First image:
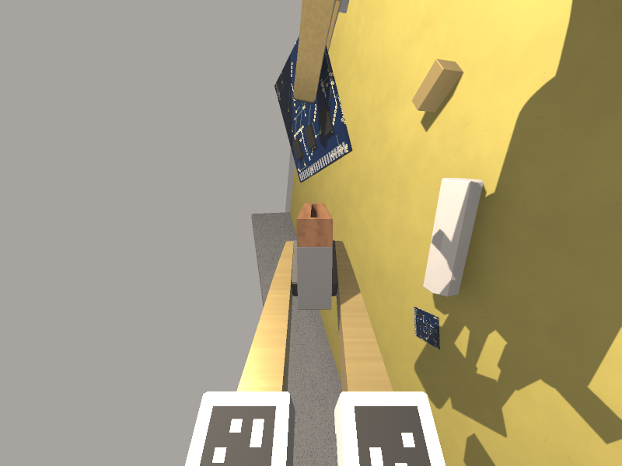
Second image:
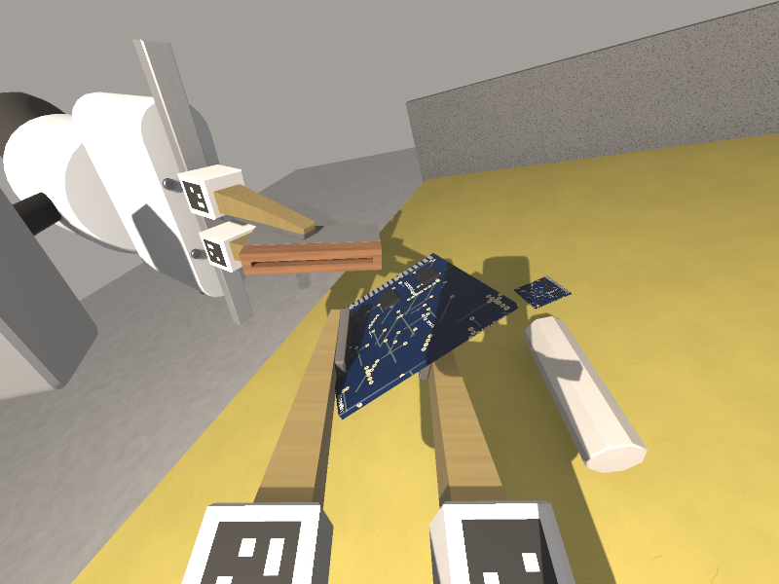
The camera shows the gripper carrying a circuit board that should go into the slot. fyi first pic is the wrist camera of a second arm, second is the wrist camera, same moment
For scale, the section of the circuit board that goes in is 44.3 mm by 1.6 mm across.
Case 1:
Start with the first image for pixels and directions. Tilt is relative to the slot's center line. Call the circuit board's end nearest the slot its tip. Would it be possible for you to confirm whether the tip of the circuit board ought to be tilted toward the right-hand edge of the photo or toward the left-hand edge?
It ought to be tilted toward the left-hand edge.

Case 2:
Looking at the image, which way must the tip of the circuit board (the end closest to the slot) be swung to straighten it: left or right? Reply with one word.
left

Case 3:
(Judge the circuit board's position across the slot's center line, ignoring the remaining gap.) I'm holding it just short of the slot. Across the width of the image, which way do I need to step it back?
To the left.

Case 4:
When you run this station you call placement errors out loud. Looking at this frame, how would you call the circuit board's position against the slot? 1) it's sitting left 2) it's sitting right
2

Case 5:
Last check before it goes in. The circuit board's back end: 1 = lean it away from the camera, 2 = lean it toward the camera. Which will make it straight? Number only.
2

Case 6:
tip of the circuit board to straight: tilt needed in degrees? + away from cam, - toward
+8°

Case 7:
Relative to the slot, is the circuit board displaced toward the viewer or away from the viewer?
Away from the viewer

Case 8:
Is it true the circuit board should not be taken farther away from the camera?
Yes
